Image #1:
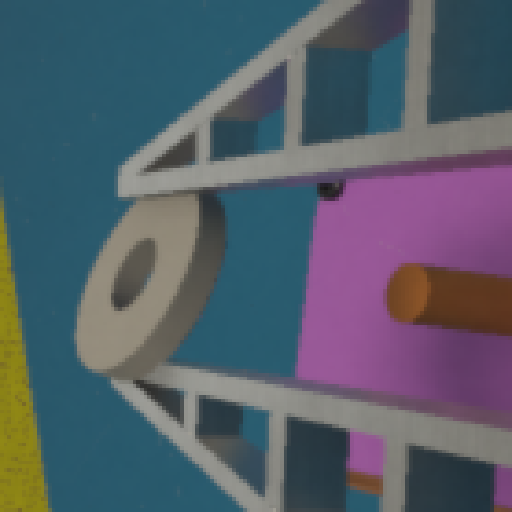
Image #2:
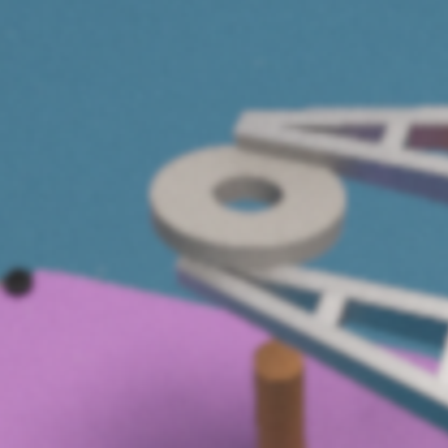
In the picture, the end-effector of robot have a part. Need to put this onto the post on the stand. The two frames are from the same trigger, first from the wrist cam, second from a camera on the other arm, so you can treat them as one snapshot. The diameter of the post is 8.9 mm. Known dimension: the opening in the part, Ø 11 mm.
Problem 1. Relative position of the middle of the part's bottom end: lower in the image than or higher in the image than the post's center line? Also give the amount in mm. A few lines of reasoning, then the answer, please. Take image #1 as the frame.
Leading end at (161, 286), post at (406, 292)
Gap along the axis ≈ 37.3 mm
Pushed straight on, it lands at (390, 317)
Its miss has a component of 26.2 px toward the bottom of the picture
Scale that way ≈ 6.81 px/mm
Offset = 26.2 / 6.81 = 3.8 mm
Final answer: lower, 3.8 mm
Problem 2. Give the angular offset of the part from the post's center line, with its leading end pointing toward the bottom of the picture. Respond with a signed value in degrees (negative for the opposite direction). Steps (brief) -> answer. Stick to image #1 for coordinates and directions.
Leading end at (161, 286)
10 mm back along its center line: (100, 258)
If it were straight, that would be at (95, 278)
The difference has a component of 19.7 px toward the top of the picture
At about 7.21 px/mm, that's 19.7 / 7.21 = 2.7 mm
Its rear end leans asin(2.7 / 10) = 16° that way, so its leading end points toward the bottom of the picture
Final answer: 16
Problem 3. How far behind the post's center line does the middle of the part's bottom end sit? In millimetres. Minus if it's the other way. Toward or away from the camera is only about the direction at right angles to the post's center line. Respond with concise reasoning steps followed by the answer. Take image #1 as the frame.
Image #1: leading end at (161, 286), post at (406, 292)
Image #2: leading end at (246, 219), post at (277, 358)
Let g be the gap along the axis, d the offset away from image #1's camera, and s the offset downward in image #1
s ≈ 3.9 mm
In image #1 it looks 30.6 mm out along the axis: 0.78 g + 0.63 d - 0.01 s = 30.6
In image #2 it looks -3.8 mm across the axis (right is positive): -0.92 d - 0.4 s = -3.8
Solving: g = 37.3 mm, d = 2.4 mm
Final answer: 2.4
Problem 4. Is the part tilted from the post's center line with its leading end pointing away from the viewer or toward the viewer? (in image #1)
toward
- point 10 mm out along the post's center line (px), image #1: (346, 284)
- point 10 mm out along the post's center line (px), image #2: (276, 320)
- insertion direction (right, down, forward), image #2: [0.08, 0.71, 0.70]
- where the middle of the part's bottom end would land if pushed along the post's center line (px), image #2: (255, 371)
